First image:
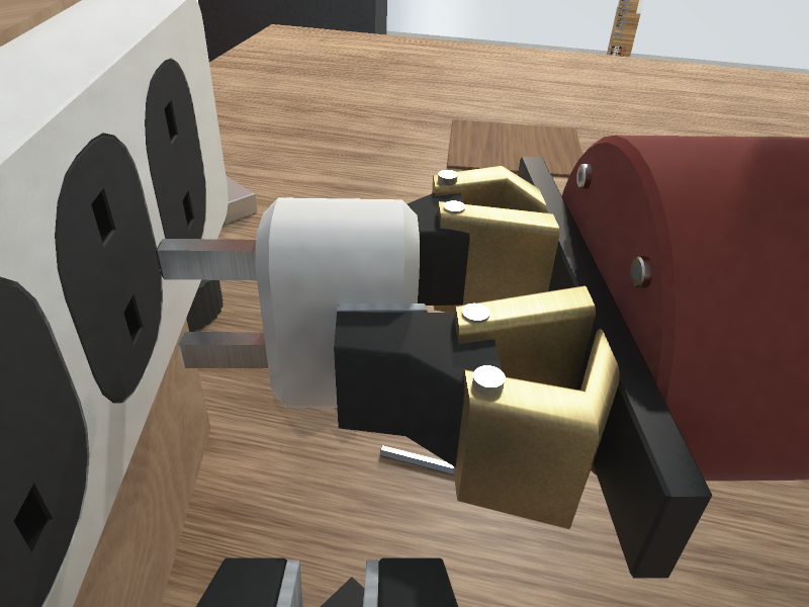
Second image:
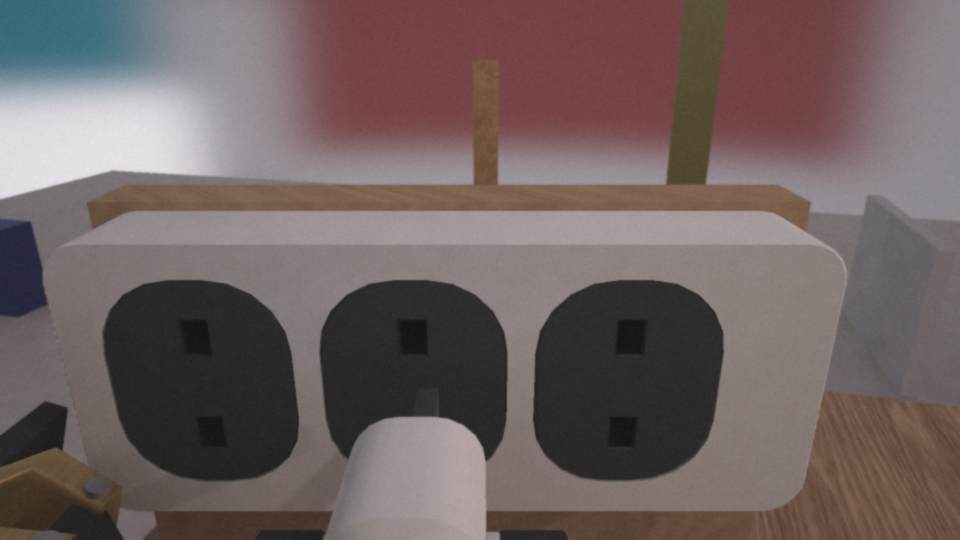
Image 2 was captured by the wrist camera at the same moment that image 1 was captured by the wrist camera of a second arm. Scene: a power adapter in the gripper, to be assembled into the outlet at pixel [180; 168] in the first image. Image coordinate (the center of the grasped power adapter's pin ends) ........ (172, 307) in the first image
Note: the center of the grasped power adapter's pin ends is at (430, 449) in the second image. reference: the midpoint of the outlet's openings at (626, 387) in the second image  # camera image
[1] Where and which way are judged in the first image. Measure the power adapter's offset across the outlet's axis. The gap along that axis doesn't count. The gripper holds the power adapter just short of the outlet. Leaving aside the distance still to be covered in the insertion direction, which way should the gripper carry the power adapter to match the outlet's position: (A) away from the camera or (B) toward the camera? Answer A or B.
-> A
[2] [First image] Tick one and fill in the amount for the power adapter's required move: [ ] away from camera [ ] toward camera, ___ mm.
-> Away from camera, 29 mm
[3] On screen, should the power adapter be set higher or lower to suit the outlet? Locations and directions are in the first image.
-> higher
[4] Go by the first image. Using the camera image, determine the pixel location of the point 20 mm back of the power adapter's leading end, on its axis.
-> (276, 307)
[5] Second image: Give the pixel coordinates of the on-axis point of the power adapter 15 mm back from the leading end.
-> (423, 500)
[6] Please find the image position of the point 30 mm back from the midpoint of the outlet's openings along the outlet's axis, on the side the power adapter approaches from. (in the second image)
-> (666, 484)
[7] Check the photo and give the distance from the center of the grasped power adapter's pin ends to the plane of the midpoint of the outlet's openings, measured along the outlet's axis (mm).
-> 6
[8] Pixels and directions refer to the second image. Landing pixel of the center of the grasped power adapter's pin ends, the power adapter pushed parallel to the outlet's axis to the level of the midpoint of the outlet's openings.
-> (432, 430)
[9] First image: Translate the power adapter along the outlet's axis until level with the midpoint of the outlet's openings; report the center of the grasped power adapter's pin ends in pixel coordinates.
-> (138, 306)
